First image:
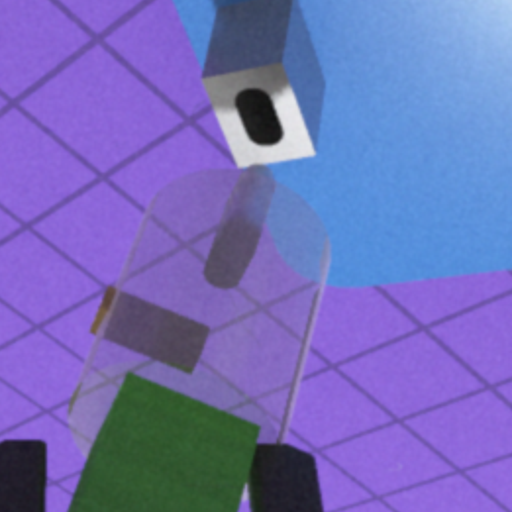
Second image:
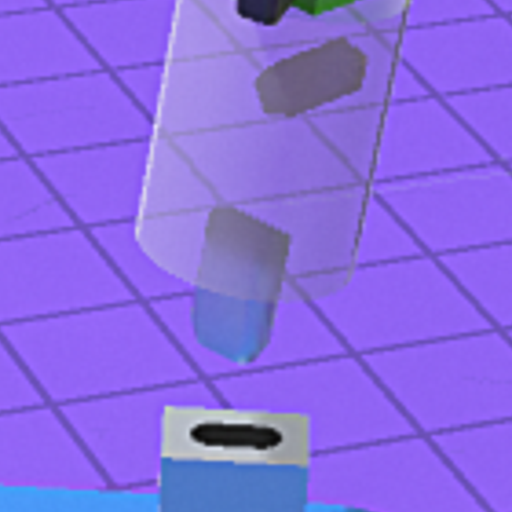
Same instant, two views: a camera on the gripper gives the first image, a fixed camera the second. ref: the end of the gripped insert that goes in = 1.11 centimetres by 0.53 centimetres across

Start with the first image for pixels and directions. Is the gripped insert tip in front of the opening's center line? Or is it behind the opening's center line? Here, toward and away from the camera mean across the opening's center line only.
Behind
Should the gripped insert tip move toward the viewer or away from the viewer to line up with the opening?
Toward
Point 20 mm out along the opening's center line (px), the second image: (246, 291)
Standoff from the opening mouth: 12.2 mm
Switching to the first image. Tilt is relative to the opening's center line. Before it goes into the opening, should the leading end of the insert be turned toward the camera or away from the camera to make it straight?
toward
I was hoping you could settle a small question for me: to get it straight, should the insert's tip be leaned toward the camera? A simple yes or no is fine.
Yes
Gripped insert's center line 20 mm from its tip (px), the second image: (255, 198)
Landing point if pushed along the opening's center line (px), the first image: (263, 127)
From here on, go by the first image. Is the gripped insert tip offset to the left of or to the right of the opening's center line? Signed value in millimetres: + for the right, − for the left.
+0.9
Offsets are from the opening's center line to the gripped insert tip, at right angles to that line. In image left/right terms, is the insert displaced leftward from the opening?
No
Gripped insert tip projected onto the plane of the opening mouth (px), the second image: (220, 435)
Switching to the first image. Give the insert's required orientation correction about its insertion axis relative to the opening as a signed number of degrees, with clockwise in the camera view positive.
-38°
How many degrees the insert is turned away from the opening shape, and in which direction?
38° clockwise
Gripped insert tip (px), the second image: (226, 348)
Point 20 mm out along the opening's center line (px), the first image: (241, 214)
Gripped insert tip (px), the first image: (253, 185)
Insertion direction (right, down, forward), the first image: [0.22, -0.79, 0.57]
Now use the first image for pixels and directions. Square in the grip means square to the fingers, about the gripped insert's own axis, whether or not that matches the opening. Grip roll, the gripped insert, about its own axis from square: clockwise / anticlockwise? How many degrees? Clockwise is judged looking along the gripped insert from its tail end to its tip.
13° clockwise
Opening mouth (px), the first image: (259, 117)
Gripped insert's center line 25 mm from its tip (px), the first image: (215, 304)
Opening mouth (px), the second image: (236, 435)
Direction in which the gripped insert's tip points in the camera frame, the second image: [-0.17, 0.81, 0.56]
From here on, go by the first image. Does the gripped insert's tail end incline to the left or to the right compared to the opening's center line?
Left
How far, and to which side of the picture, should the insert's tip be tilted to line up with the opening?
5° to the left
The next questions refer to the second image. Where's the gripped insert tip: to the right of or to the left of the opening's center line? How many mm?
2.0 mm left
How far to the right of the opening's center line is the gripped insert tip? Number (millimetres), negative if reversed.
-2.0
